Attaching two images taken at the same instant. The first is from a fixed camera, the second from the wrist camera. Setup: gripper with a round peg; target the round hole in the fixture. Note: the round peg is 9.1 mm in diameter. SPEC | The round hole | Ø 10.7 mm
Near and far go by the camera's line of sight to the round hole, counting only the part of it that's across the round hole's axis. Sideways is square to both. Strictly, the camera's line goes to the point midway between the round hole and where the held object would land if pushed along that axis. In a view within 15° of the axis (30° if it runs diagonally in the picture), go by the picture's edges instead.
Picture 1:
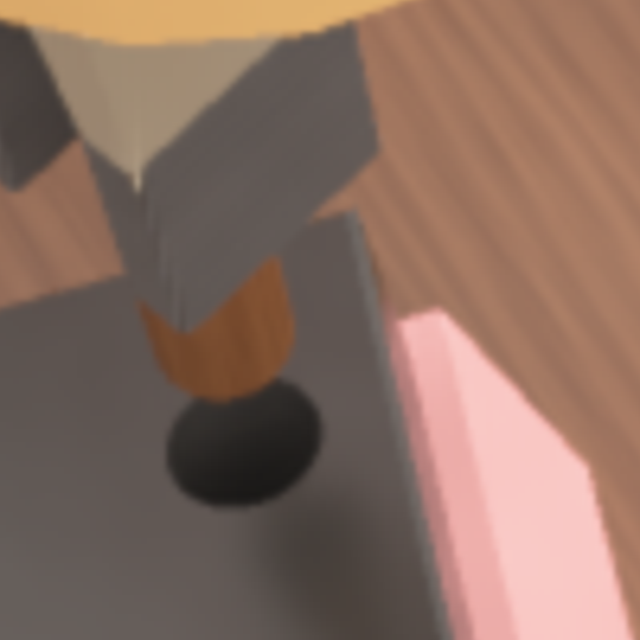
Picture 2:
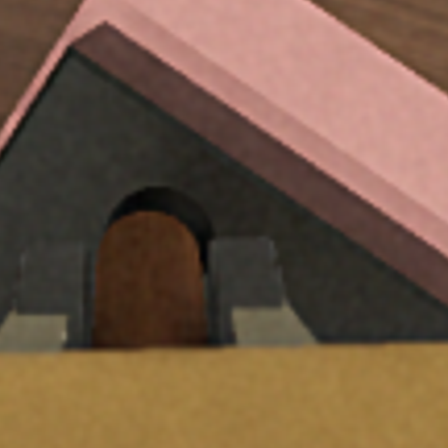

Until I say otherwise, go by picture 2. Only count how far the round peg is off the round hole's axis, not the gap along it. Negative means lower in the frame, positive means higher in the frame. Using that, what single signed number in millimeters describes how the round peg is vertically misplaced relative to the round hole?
+1.1 mm
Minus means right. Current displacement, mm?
-0.9 mm
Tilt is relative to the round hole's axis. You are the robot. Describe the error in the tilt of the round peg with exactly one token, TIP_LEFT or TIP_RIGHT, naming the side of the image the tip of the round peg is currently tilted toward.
TIP_LEFT
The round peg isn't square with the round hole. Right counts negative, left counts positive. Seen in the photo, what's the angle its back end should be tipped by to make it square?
11.2°
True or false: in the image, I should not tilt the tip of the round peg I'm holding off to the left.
True
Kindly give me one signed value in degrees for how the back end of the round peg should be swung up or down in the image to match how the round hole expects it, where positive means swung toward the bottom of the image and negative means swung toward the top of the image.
-1.6°
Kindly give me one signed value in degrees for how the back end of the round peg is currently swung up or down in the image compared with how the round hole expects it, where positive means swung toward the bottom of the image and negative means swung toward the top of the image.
+1.6°
